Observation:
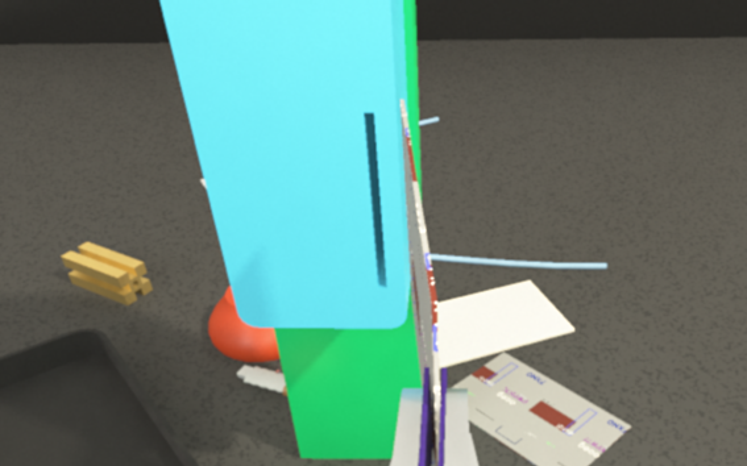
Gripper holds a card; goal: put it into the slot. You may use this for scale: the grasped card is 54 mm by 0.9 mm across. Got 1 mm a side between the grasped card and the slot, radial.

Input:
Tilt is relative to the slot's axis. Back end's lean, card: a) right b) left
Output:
a

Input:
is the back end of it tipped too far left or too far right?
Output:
right

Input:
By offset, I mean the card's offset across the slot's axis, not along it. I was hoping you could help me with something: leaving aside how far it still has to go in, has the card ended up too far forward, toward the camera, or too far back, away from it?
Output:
forward

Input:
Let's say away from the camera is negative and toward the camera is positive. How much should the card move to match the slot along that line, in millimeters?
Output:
-14.8 mm

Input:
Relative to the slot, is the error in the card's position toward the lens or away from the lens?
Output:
Toward the lens

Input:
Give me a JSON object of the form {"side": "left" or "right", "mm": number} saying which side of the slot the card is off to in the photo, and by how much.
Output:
{"side": "right", "mm": 8.4}

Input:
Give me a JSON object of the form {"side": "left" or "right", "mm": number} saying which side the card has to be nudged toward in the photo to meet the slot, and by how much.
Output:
{"side": "left", "mm": 8.4}

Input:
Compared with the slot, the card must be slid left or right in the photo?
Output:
Left

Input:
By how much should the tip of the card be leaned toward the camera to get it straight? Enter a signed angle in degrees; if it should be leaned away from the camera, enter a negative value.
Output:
3°

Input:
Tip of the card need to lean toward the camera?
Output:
Yes

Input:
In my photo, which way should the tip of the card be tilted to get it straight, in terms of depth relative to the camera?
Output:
Toward the camera
